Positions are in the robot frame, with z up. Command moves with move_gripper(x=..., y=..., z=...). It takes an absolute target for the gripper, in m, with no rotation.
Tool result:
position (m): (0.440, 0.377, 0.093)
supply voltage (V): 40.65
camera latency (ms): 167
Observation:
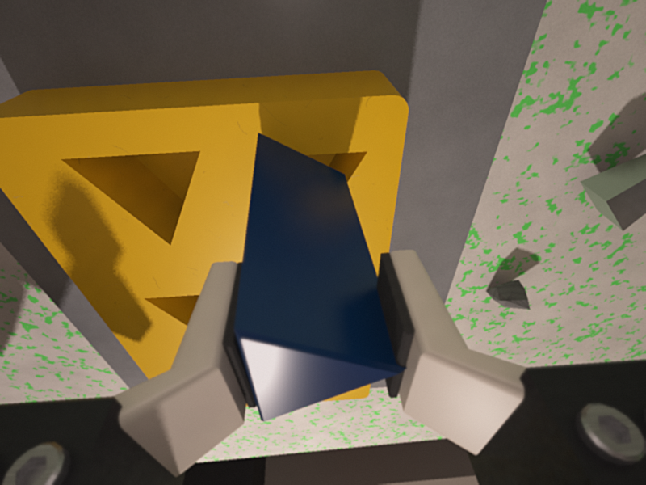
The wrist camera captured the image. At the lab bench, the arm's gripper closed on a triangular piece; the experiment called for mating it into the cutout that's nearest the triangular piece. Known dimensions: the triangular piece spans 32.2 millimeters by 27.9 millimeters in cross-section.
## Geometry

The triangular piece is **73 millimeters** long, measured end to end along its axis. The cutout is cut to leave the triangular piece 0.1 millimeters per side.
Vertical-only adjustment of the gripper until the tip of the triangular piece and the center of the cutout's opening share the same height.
move_gripper(x=0.440, y=0.377, z=0.091)
